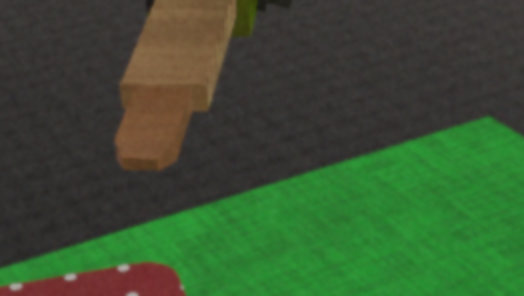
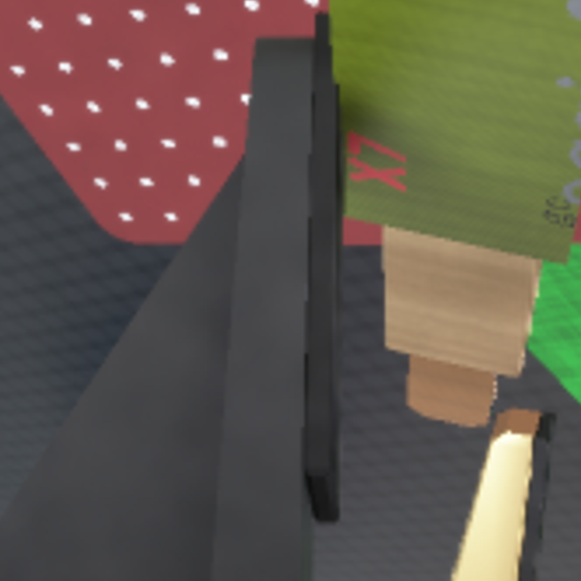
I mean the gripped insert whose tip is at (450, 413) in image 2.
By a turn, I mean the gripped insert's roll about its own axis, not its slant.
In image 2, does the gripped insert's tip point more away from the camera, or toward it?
away

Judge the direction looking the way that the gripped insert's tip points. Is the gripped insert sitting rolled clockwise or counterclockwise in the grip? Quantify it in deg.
clockwise, 14.6 deg

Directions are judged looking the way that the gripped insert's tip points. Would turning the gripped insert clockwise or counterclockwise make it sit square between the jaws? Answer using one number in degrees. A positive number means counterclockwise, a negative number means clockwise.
14.6
